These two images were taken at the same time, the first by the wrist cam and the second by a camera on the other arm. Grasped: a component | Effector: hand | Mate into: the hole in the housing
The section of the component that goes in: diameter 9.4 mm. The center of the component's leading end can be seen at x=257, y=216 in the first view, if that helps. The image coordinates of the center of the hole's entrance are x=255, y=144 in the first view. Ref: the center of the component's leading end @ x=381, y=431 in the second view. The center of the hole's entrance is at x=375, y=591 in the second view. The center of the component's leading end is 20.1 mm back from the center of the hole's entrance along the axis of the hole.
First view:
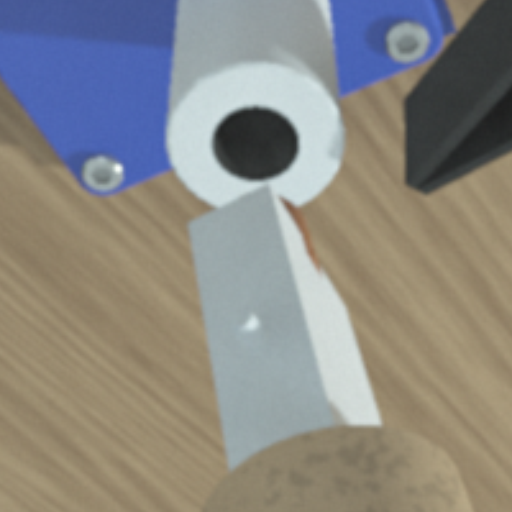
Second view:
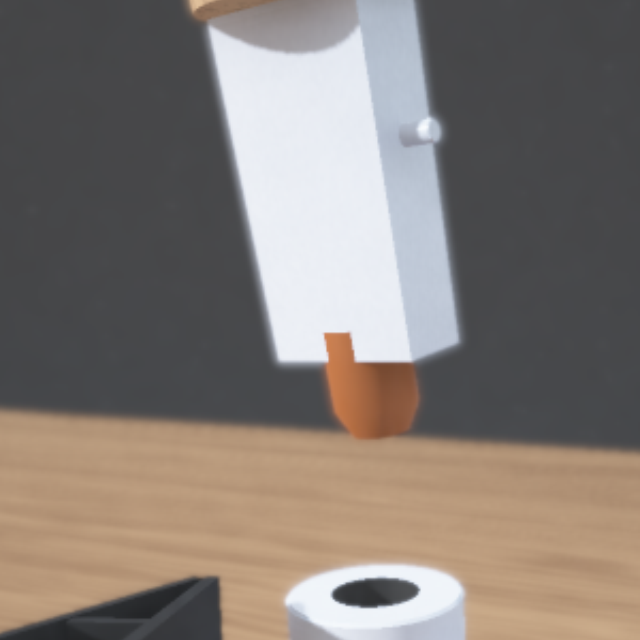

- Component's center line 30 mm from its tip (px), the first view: x=308, y=420
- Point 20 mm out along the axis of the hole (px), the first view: x=257, y=247
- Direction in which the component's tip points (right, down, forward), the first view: [-0.19, -0.67, 0.71]
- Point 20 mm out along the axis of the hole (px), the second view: x=366, y=426
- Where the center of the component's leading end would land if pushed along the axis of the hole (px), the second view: x=390, y=602
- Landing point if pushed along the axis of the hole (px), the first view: x=256, y=114
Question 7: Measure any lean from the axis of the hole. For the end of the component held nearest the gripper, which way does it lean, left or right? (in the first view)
right
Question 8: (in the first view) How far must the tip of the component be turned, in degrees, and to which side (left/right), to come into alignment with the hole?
7.7 degrees, right
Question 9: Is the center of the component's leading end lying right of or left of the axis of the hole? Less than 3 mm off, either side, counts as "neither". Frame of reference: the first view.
neither
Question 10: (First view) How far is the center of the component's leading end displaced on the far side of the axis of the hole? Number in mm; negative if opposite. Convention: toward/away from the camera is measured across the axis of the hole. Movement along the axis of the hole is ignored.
-4.2
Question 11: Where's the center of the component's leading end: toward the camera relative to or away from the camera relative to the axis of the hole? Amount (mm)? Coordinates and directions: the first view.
Toward, 4.2 mm
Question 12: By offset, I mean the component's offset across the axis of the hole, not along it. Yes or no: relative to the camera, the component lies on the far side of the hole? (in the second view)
No
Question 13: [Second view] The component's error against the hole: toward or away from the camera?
Toward
